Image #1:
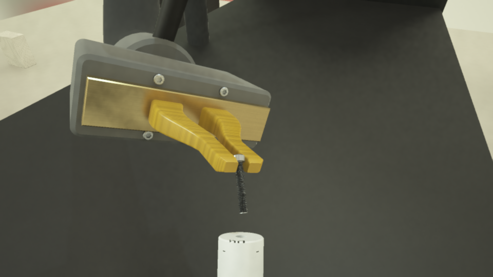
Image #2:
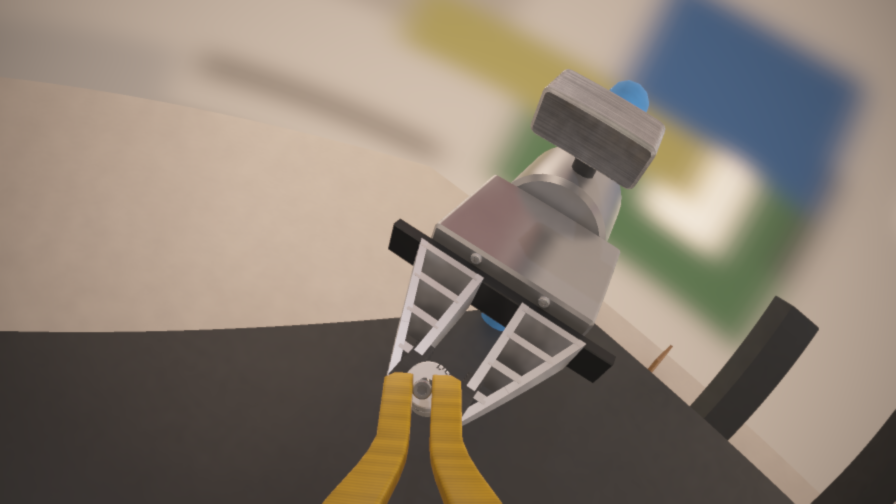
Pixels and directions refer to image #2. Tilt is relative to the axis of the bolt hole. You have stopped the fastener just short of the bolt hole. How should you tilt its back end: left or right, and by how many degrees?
Right, 1.9°
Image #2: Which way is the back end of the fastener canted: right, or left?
It's canted left.
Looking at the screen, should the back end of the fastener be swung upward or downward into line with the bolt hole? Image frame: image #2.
upward
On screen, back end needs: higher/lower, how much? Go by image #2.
Higher, 14.5°
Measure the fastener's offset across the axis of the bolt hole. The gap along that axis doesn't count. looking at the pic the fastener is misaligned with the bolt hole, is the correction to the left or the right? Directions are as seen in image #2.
to the right
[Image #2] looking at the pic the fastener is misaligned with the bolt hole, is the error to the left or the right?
to the left
